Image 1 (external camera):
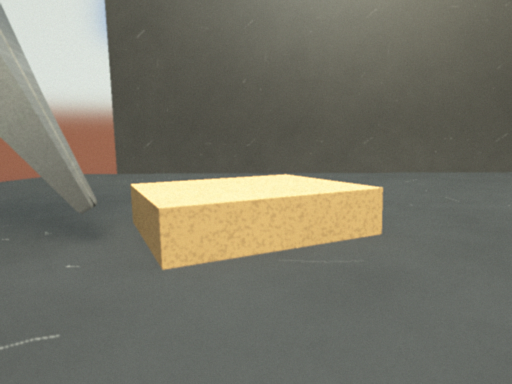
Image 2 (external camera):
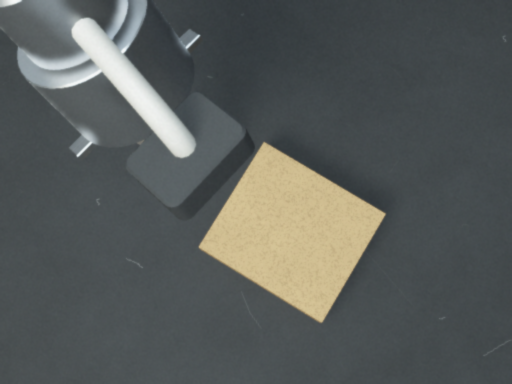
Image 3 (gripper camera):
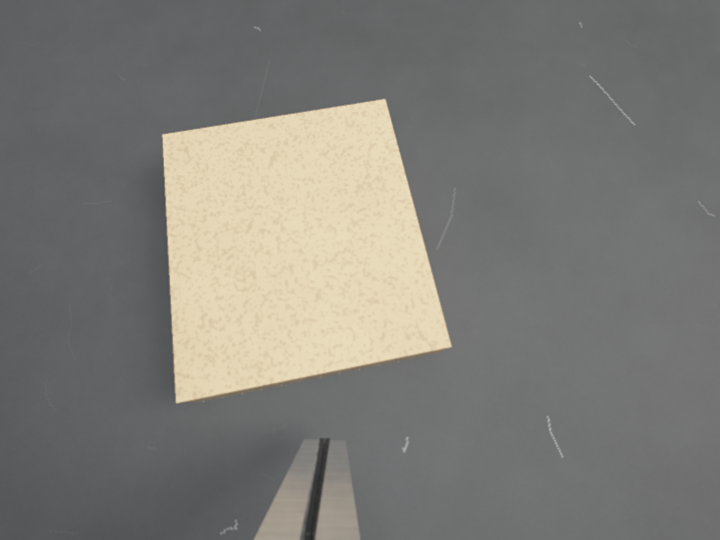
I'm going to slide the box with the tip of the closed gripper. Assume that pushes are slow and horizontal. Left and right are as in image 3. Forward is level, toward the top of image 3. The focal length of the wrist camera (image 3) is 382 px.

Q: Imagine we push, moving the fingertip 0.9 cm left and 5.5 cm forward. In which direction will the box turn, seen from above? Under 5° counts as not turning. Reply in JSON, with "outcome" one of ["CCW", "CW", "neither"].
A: {"outcome": "neither"}

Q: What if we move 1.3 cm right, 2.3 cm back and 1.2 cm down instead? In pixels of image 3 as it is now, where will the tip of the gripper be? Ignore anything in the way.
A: (366, 515)
